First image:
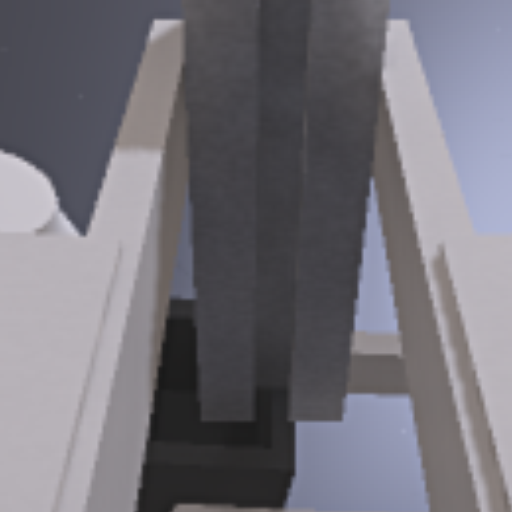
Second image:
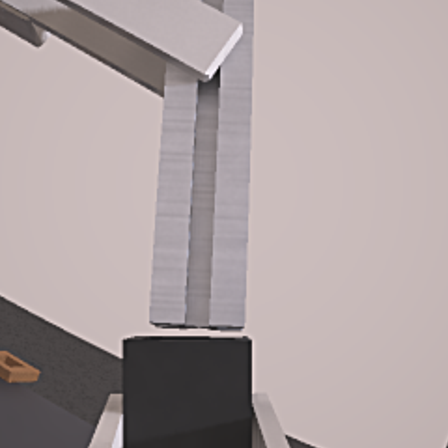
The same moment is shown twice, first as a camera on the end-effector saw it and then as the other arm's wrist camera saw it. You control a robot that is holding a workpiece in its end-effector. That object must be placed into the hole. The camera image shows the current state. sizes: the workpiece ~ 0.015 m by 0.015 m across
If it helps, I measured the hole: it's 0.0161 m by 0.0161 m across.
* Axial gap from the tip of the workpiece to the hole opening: 2 mm
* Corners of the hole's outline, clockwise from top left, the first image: (129,313), (272,322), (271,448), (119,438)
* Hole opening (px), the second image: (190,338)
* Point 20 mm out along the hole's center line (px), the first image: (209,293)
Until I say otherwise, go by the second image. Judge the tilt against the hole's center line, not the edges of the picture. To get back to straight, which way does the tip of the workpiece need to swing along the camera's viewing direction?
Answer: Away from the camera
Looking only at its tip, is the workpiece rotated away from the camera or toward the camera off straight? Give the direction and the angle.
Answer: Toward the camera, 4°
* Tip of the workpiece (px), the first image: (271,362)
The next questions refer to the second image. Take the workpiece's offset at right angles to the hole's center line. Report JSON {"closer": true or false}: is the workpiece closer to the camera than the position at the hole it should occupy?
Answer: {"closer": true}
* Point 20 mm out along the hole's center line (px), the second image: (190,227)
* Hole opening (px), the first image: (198,380)
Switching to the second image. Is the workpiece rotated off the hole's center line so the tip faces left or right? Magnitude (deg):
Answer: Left, 2 deg
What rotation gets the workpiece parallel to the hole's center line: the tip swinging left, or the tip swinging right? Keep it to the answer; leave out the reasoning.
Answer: Right
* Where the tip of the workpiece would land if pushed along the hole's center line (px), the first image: (269,371)
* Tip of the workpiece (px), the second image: (197,327)
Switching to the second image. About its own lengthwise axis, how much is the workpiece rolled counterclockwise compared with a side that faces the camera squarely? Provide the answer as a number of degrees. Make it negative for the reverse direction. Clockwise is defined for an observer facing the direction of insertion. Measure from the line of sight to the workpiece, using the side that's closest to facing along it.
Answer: -1
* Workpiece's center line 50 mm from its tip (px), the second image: (211,55)
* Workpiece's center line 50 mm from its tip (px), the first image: (280,72)
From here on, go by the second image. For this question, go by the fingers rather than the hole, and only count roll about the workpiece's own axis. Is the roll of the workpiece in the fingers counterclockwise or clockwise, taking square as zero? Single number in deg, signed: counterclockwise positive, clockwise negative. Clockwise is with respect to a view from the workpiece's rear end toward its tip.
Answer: +1
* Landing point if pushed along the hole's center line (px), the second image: (197,339)
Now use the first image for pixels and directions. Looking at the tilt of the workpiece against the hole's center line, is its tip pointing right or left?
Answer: Right
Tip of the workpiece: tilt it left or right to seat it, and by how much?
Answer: Left by 5°
